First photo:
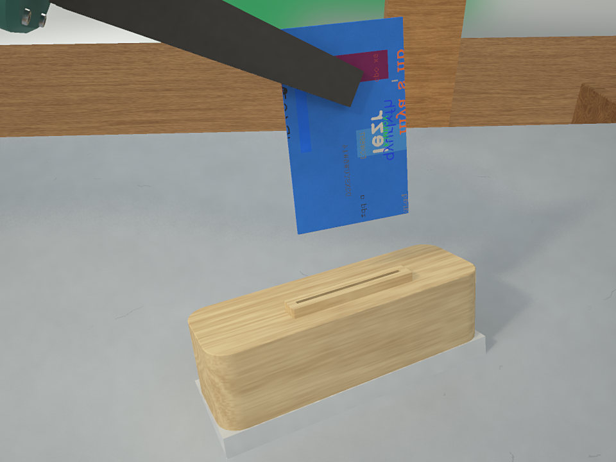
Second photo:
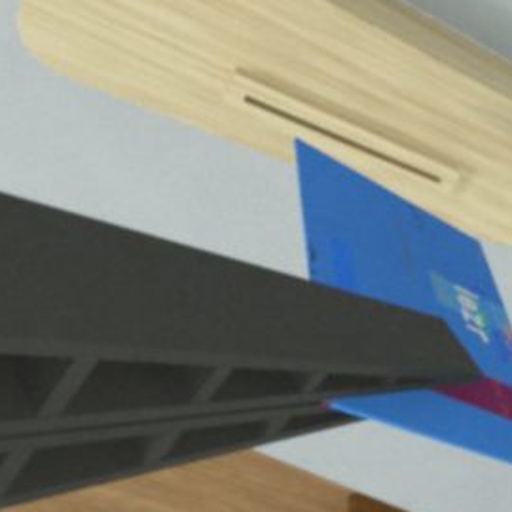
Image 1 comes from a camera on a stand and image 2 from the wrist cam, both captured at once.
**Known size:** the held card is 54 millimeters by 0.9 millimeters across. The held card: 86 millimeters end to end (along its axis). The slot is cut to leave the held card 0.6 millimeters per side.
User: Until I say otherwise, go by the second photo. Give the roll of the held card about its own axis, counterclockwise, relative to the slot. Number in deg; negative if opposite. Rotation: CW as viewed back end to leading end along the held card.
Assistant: -9
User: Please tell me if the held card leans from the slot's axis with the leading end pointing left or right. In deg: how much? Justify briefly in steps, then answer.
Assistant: Leading end at (395, 194)
50 mm back along its center line: (429, 320)
If it were straight, that would be at (429, 320)
The difference has a component of 0.0 px right
At about 4.9 px/mm, that's 0.0 / 4.9 = 0.0 mm
Its back end leans asin(0.0 / 50) = 0° that way
=> 0°
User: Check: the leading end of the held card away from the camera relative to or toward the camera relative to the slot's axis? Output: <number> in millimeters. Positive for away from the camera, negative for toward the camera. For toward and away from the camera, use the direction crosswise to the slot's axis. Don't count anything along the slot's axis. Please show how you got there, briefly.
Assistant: The second photo: leading end at (395, 194), slot at (351, 143)
The first photo: leading end at (354, 223), slot at (350, 286)
Let g be the gap along the axis, d the offset away from the second photo's camera, and s the offset to the right in the second photo
s ≈ 7.9 mm
In the second photo it looks 13.5 mm out along the axis: 0.47 g + 0.88 d - 0.03 s = 13.5
In the first photo it looks 28.2 mm out along the axis: 0.89 g - 0.2 d + 0.41 s = 28.2
Solving: g = 28.2 mm, d = 0.6 mm
=> 0.6
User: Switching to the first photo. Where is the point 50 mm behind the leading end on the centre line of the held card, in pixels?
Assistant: (347, 113)
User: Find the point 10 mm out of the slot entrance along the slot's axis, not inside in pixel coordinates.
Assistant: (348, 266)
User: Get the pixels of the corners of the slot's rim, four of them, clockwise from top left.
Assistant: (295, 301), (398, 269), (400, 271), (297, 303)
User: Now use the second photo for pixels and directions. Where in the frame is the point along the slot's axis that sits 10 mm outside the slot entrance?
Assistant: (355, 161)
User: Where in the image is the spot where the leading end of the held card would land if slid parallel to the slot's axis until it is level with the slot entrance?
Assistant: (381, 141)
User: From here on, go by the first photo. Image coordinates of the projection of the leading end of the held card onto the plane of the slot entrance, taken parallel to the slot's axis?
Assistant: (358, 278)
